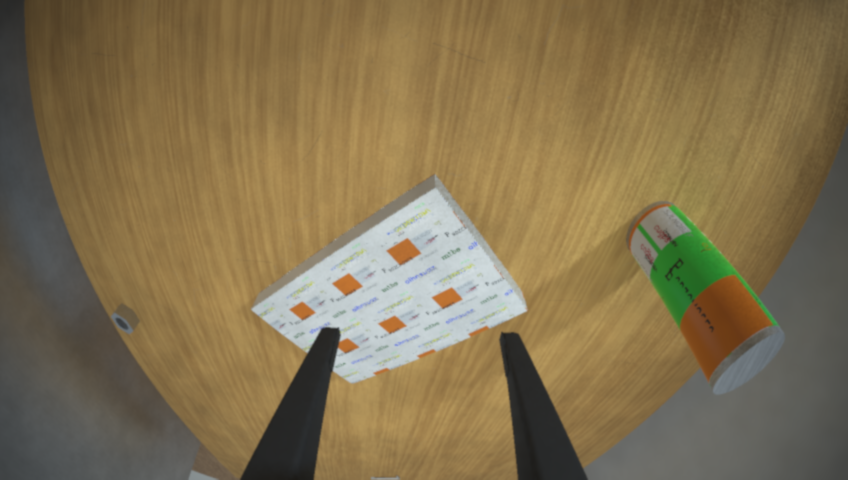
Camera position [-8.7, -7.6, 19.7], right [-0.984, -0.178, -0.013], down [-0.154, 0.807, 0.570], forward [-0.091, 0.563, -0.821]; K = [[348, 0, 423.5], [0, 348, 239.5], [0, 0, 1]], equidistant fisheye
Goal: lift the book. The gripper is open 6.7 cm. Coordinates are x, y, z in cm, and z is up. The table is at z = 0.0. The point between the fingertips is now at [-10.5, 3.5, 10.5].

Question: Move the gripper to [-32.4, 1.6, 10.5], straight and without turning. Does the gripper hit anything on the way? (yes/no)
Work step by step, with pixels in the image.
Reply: Path of the gripper's tip: [420, 335] to [755, 328]
Height above the table: 10.5 cm to 10.5 cm
After 10.9 cm, a finger hits the can at [720, 376].
Answer: yes

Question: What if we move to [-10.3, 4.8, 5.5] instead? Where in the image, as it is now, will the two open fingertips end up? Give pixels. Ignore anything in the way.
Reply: [353, 276] and [475, 279]

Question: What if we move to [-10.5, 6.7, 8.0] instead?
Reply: [347, 333] and [474, 337]

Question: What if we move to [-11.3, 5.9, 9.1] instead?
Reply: [361, 343] and [496, 346]

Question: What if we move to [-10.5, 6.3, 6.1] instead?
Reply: [353, 303] and [473, 307]

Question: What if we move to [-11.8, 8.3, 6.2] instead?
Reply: [374, 330] and [485, 333]

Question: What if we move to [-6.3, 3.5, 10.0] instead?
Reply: [253, 305] and [402, 316]

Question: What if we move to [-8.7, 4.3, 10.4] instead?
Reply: [300, 333] and [453, 341]

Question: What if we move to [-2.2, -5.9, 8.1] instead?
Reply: [167, 75] and [324, 50]
